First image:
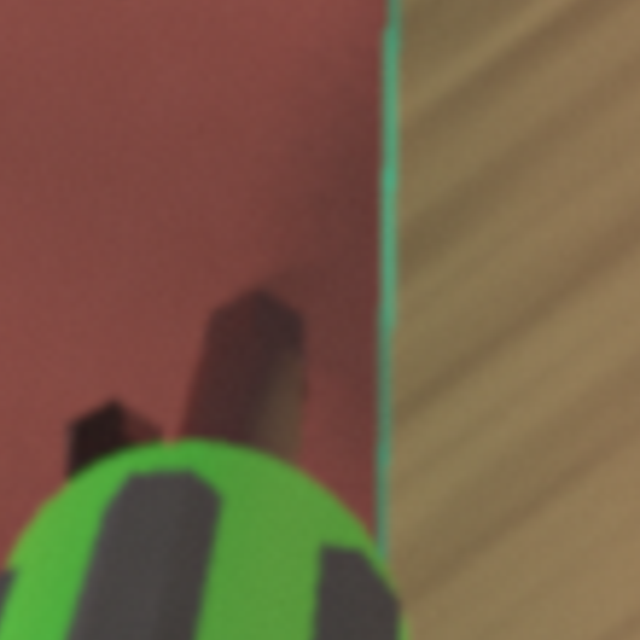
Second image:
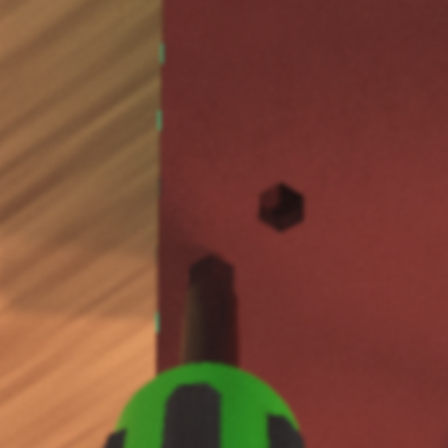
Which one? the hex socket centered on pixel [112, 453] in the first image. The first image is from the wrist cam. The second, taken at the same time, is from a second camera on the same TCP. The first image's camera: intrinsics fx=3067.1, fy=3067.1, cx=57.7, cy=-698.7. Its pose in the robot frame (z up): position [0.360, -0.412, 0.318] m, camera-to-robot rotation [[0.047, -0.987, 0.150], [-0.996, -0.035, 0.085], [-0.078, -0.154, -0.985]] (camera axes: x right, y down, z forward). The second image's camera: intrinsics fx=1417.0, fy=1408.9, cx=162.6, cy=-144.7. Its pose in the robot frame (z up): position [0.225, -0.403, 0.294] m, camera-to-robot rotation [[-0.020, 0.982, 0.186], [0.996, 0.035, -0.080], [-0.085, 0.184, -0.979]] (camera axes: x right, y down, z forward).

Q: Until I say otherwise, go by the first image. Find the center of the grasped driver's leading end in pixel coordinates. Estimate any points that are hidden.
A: (258, 340)

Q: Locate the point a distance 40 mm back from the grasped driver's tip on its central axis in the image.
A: (217, 559)

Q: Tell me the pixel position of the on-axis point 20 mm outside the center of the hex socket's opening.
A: (92, 579)

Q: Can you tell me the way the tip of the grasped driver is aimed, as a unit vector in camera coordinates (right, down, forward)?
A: [0.12, 0.04, 0.99]

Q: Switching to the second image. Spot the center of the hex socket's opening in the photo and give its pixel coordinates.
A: (281, 207)

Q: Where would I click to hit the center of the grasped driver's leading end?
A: (212, 277)

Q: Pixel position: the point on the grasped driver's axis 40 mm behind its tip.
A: (208, 402)

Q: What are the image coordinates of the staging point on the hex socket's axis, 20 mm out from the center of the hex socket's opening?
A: (281, 247)

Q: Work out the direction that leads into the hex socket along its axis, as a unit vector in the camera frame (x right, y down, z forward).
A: [0.08, -0.02, 1.00]

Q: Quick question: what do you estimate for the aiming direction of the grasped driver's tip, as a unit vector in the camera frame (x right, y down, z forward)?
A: [0.05, -0.07, 1.00]

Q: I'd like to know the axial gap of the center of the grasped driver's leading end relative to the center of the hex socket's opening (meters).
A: 0.0038 m

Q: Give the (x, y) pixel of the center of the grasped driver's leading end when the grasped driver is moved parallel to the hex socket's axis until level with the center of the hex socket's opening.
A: (213, 269)

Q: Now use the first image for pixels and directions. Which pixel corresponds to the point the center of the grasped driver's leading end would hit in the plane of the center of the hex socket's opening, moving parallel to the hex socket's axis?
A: (259, 321)

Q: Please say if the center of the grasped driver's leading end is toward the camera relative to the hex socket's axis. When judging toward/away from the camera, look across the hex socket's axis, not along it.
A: yes

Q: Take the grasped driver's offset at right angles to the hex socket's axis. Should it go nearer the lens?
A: No

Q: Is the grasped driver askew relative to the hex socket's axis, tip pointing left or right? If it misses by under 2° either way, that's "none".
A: right

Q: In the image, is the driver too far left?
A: No

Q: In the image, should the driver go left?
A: Yes

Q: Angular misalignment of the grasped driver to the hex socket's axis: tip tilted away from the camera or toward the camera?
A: away

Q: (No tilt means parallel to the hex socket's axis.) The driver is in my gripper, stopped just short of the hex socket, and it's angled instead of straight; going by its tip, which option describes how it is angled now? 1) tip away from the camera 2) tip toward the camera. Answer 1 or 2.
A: 1

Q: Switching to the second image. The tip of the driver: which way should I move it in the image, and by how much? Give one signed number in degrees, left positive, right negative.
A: -2.4°

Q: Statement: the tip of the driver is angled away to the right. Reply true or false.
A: false
